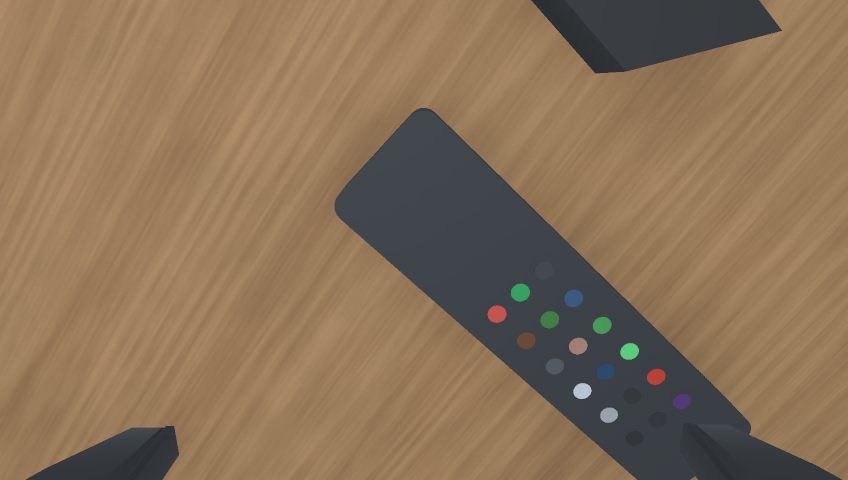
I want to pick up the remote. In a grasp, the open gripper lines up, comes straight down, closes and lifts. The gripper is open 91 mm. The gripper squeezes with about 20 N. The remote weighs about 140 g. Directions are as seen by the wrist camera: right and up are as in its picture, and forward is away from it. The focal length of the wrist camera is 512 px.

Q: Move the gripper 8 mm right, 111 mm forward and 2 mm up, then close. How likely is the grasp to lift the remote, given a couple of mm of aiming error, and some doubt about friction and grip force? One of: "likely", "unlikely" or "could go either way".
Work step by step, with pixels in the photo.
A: Open fingertips: [331, 325] and [559, 324]
Their height above the table: 10 mm
Way in: a finger hits the remote at [567, 328].
Answer: unlikely
